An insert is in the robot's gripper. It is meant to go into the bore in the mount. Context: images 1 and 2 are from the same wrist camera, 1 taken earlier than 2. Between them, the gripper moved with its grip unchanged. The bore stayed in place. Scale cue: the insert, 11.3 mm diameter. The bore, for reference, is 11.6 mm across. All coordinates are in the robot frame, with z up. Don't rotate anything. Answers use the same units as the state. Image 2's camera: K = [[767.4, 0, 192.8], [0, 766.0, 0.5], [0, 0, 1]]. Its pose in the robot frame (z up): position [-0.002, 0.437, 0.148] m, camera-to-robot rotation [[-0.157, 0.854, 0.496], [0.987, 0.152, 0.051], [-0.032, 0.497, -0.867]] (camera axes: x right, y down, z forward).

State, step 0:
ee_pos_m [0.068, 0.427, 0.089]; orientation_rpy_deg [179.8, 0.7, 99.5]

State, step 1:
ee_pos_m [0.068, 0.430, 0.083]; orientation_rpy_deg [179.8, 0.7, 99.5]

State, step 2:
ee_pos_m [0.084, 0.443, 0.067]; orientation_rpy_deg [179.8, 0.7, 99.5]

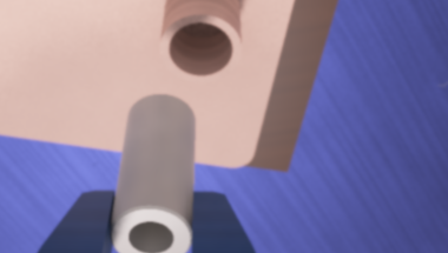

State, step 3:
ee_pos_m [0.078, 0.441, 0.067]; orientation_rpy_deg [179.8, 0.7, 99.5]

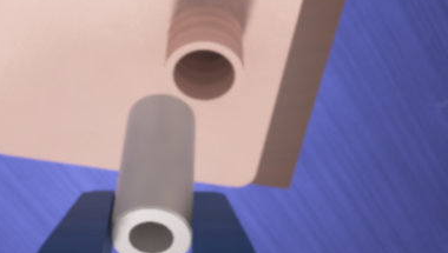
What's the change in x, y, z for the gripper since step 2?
[-0.006, -0.002, 0.000]
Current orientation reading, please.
[179.8, 0.7, 99.5]
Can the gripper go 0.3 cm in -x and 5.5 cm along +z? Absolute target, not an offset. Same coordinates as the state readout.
[0.075, 0.441, 0.122]
